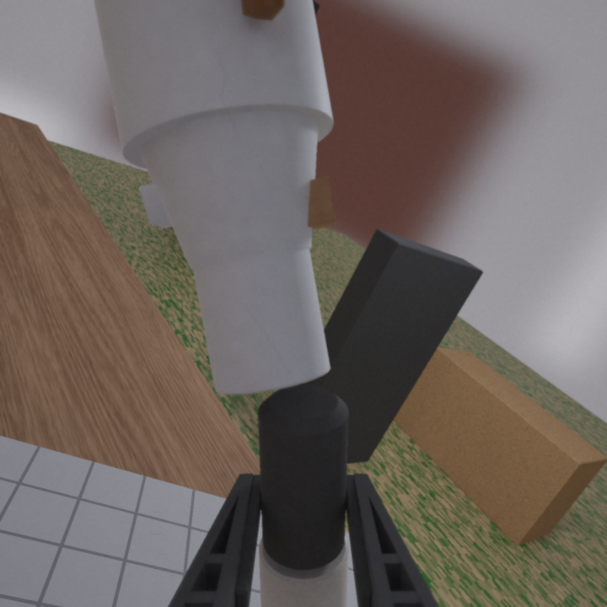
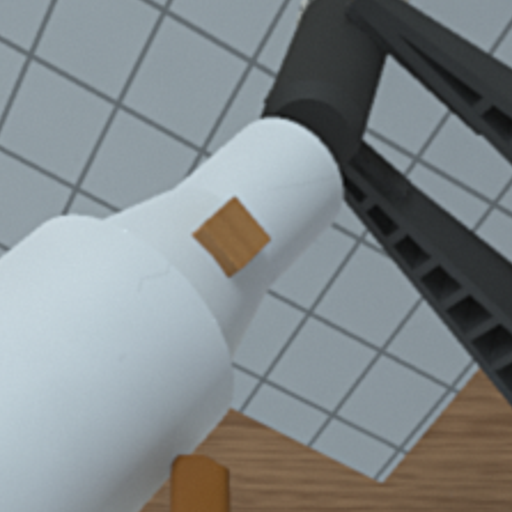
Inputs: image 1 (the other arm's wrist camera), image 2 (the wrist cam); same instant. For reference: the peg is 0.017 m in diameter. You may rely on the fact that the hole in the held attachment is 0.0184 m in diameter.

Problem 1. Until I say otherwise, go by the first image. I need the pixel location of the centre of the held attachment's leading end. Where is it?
[273, 379]

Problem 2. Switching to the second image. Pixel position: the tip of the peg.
[308, 135]

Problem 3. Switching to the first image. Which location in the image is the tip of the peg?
[303, 401]

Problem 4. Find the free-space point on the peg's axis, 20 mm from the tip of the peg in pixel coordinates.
[302, 299]

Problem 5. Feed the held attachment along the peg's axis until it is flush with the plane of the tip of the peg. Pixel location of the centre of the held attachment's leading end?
[273, 404]

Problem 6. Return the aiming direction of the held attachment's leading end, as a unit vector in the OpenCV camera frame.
[0.17, 0.98, 0.04]

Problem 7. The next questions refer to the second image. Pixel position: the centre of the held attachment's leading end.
[286, 178]

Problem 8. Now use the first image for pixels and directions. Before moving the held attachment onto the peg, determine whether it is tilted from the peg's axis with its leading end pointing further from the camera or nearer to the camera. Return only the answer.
Nearer

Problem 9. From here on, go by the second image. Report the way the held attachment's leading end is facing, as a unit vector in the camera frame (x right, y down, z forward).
[0.61, -0.64, 0.46]

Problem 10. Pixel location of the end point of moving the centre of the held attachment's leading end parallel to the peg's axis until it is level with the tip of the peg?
[292, 160]

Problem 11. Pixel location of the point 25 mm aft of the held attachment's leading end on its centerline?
[198, 261]

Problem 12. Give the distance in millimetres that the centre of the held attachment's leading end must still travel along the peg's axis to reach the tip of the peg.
5.1 mm

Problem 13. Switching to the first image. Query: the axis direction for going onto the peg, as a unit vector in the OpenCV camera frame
[0.00, 0.95, 0.33]

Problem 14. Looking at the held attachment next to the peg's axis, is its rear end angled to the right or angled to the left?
Left

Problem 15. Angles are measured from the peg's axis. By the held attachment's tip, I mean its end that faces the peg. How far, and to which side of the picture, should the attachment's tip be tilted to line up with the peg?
9° to the left

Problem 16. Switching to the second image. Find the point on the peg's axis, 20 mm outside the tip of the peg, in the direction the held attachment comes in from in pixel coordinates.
[281, 212]

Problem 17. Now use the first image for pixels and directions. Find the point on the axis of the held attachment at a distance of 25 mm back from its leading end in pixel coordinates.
[248, 243]
